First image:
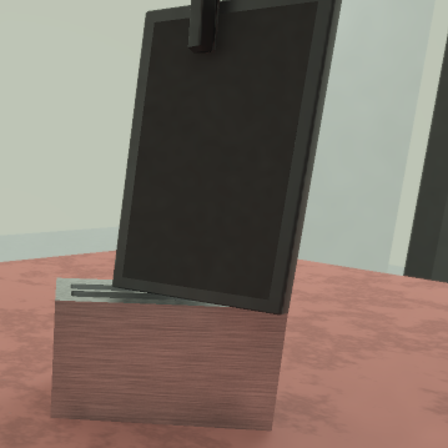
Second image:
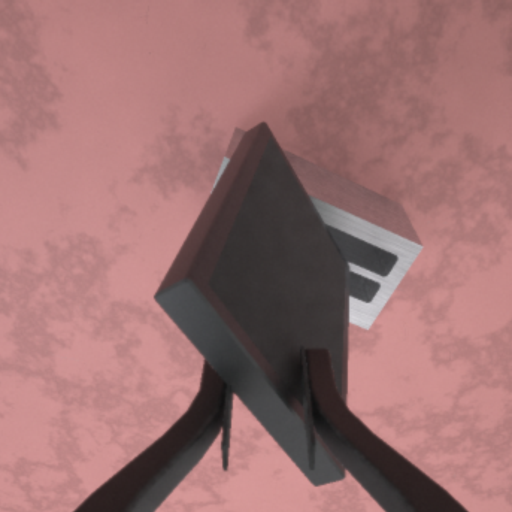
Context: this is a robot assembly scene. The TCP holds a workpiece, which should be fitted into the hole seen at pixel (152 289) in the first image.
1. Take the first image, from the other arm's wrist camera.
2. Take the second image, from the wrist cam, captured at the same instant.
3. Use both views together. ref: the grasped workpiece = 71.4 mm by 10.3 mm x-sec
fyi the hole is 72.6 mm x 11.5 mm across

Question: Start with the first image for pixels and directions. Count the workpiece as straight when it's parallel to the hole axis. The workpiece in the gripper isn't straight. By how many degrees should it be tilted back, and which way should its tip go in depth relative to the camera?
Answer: 6°, tip away from the camera

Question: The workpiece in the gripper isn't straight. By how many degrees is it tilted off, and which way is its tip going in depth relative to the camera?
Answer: 6°, tip toward the camera

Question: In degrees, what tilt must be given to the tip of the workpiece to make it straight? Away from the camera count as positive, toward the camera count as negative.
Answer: +6°

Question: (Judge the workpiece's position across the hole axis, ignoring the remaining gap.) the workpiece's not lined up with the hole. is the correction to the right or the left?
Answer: to the left

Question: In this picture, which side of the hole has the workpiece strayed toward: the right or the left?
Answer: It has strayed toward the right.

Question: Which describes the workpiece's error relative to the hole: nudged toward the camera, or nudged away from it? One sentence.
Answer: It's nudged toward the camera.

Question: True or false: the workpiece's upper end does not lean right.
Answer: false
